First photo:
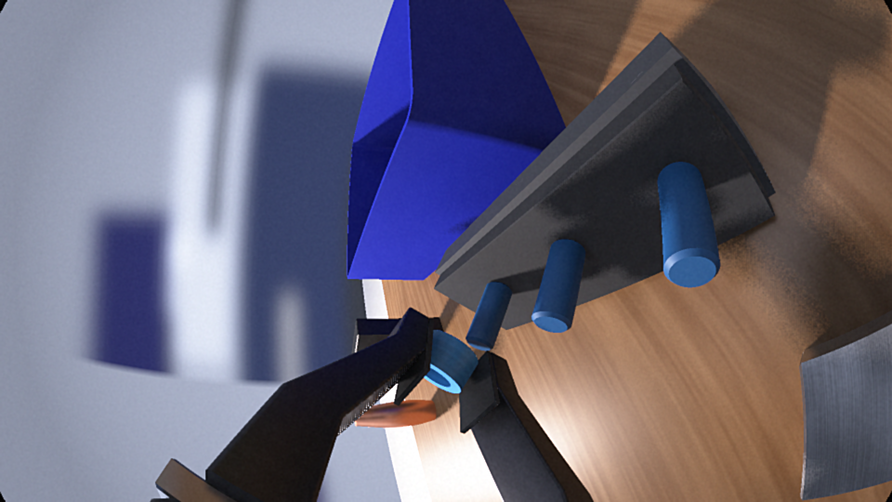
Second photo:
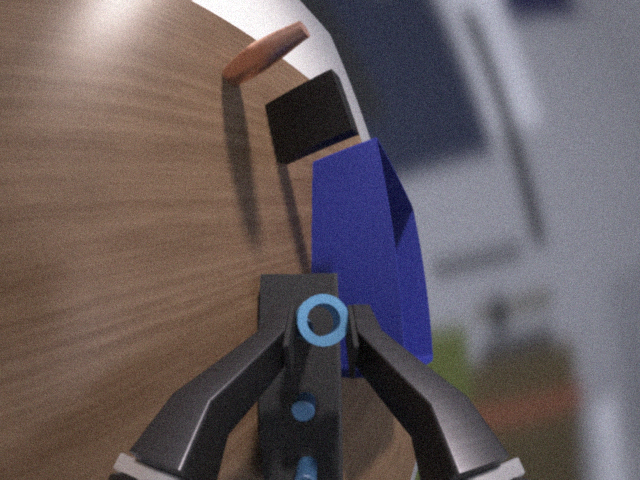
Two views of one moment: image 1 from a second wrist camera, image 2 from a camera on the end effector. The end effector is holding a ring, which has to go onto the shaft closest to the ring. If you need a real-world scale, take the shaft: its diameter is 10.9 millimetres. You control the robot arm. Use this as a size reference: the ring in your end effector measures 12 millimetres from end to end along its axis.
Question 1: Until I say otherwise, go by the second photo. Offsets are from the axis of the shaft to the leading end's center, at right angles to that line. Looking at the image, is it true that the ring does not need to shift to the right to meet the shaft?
Yes
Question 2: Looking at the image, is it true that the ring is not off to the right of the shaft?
No
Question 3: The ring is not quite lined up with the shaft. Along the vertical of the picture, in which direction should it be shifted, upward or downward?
Downward
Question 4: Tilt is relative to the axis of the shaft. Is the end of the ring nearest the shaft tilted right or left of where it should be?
left
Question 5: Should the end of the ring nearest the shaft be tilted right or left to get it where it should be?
right
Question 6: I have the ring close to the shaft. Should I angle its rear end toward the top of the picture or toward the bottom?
Top
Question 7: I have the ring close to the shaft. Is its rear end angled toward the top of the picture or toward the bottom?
Bottom
